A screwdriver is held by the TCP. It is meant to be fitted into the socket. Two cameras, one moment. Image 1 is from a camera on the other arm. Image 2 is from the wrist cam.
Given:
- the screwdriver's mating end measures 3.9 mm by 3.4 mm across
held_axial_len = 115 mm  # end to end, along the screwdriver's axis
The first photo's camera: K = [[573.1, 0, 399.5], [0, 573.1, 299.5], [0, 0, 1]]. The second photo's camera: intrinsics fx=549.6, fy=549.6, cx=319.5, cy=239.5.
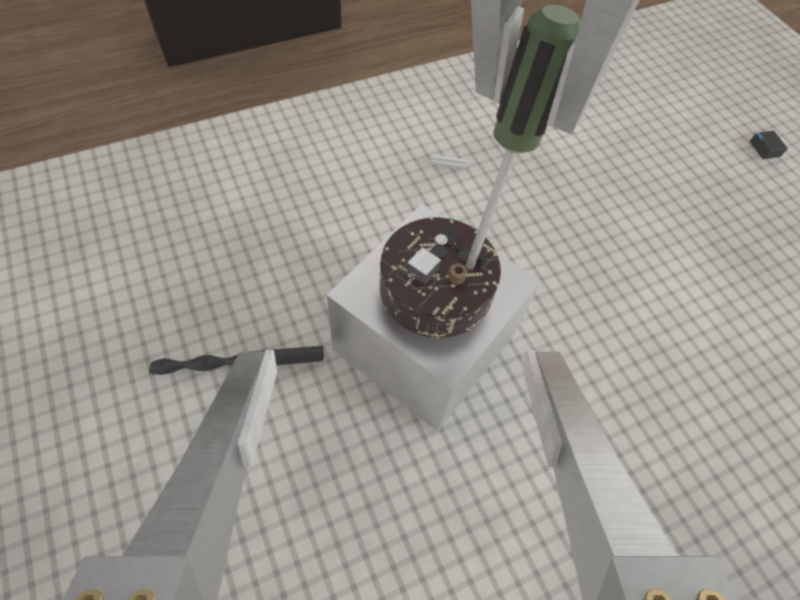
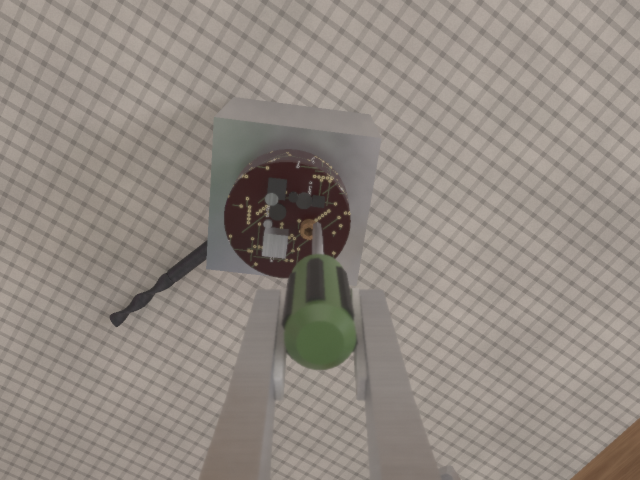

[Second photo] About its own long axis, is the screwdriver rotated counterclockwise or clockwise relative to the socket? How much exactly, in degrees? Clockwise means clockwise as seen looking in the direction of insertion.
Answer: Unclear from this view: probably between 11° clockwise and 18° counterclockwise. I'd look again from closer, or from another side.
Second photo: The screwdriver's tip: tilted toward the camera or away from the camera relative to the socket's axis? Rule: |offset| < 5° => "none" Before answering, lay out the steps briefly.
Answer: If it were straight, the screwdriver would be seen about 21° from end-on
It's seen about 14° from end-on
Its tail end leans 21 - 14 = 7° toward the camera, so its tip points away from the camera
Answer: away
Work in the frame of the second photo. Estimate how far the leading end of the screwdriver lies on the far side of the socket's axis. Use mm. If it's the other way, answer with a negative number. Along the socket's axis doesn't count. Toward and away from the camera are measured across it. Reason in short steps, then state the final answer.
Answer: The second photo: tip at (317,226), socket at (308,232)
The first photo: tip at (469,266), socket at (458,270)
Let g be the gap along the axis, d the offset away from the second photo's camera, and s the offset to the right in the second photo
s ≈ 3.5 mm
In the second photo it looks -2.7 mm out along the axis: 0.37 g + 0.93 d - 0.02 s = -2.7
In the first photo it looks 2.8 mm out along the axis: 0.57 g - 0.78 d - 0.26 s = 2.8
Solving: g = 1.7 mm, d = -3.5 mm
Answer: -3.5
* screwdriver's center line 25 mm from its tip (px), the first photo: (483,228)
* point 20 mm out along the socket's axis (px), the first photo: (465,244)
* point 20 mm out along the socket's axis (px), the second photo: (307,250)
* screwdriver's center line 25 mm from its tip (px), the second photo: (317,241)
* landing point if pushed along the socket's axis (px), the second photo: (317,224)
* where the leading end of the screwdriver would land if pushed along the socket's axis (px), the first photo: (469,268)
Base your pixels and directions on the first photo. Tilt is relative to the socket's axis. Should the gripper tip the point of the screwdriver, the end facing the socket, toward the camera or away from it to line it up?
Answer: Away from it
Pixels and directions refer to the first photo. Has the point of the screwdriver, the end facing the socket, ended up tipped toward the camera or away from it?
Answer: Toward the camera
